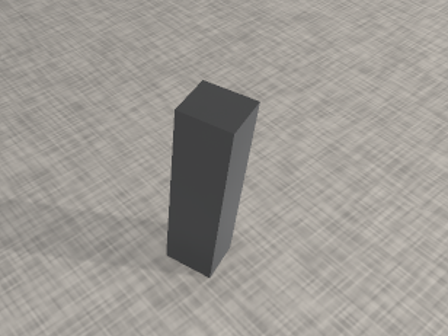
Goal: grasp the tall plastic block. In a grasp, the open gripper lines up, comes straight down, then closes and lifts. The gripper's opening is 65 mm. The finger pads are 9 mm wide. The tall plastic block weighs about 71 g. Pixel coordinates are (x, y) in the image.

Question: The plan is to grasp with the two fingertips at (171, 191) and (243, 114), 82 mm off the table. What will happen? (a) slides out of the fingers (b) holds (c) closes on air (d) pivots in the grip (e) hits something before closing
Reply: b
